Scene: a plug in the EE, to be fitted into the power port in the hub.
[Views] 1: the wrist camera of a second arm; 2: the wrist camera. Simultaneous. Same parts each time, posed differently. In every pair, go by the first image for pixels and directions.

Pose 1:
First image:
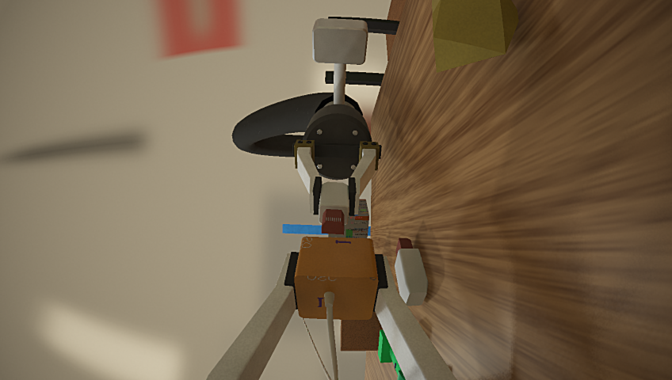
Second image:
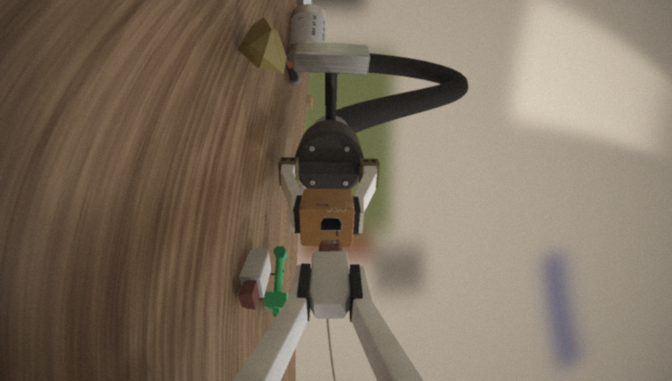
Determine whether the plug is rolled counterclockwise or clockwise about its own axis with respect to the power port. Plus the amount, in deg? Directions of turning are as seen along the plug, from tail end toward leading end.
2° counterclockwise
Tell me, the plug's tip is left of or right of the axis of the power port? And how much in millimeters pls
0 mm
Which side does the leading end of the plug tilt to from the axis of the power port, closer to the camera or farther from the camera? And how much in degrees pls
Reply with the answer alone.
0°
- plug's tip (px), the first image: [332, 228]
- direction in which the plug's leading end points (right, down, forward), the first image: [-0.02, 0.50, -0.87]

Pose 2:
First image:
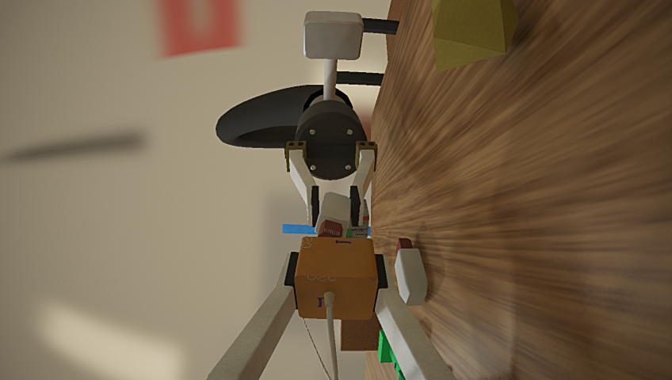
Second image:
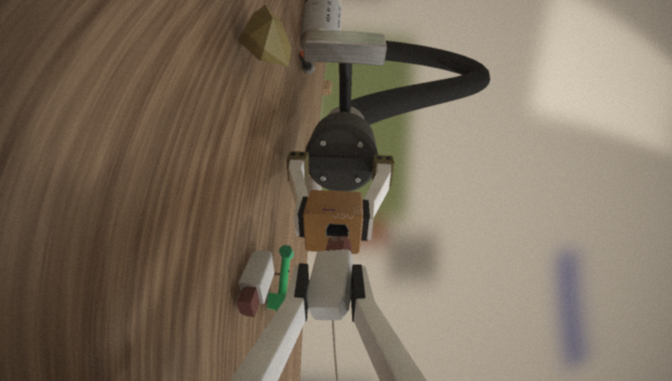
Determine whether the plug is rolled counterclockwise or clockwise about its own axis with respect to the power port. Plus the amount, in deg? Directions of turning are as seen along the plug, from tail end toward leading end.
14° counterclockwise
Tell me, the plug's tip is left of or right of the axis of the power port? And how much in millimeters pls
2 mm left
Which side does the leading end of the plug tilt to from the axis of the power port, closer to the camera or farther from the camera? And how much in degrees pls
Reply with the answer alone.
3° closer
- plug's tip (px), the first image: [329, 240]
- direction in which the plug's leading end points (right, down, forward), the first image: [-0.09, 0.45, -0.89]

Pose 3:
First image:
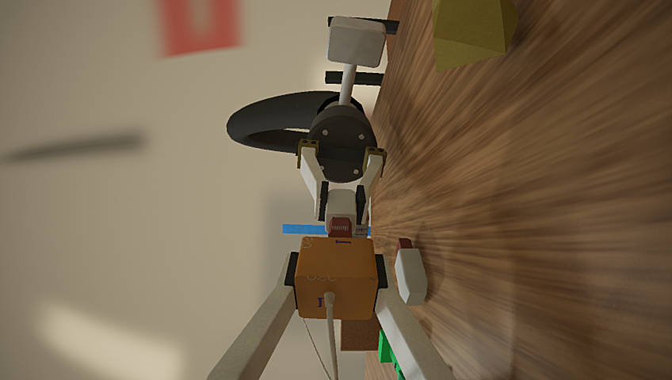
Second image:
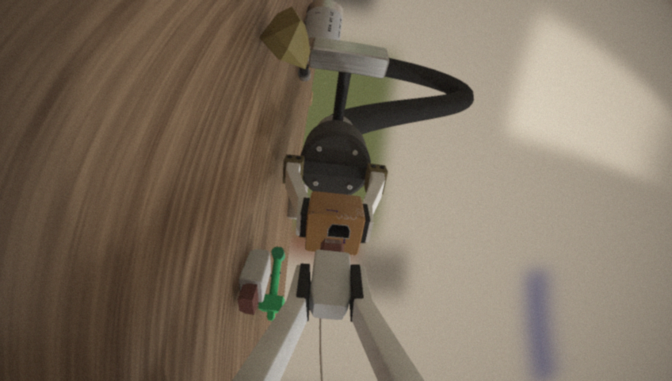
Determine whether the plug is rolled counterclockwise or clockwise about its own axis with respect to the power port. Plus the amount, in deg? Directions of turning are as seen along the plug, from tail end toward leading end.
0°
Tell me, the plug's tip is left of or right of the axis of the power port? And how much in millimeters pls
4 mm right
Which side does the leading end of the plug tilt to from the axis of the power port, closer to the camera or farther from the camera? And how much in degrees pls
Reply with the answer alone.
1° closer
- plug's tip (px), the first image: [339, 236]
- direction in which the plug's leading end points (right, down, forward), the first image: [-0.04, 0.48, -0.88]

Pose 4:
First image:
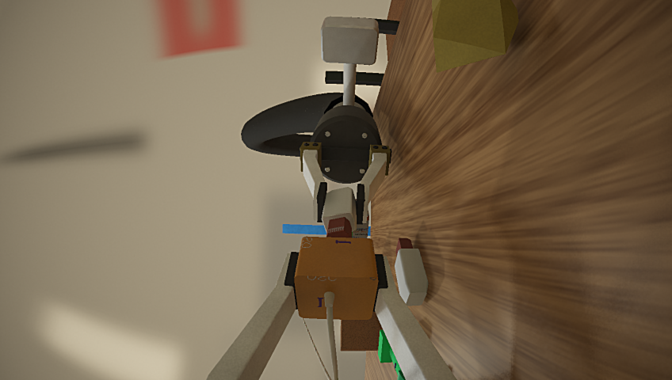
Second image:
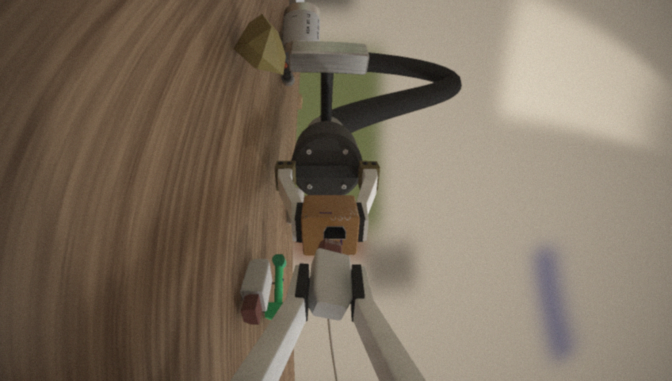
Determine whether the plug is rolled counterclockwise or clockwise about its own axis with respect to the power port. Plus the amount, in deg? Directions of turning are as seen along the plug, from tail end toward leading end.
17° clockwise
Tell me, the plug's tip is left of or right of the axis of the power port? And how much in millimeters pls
3 mm right
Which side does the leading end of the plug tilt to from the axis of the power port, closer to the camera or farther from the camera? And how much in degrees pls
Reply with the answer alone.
0°
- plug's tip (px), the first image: [337, 238]
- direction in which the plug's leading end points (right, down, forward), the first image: [-0.06, 0.50, -0.86]

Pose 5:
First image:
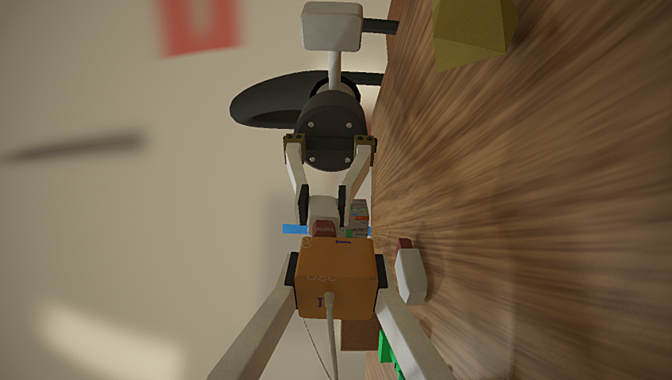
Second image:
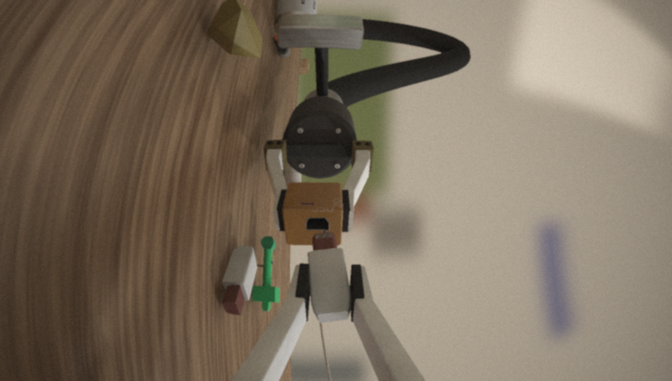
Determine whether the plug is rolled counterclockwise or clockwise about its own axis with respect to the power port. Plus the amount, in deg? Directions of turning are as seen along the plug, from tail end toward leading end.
4° counterclockwise
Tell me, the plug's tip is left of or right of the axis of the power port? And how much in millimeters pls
4 mm left
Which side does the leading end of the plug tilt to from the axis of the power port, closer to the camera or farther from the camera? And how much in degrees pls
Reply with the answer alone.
7° closer
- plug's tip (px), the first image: [324, 238]
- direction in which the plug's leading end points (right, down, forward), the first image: [0.09, 0.40, -0.91]
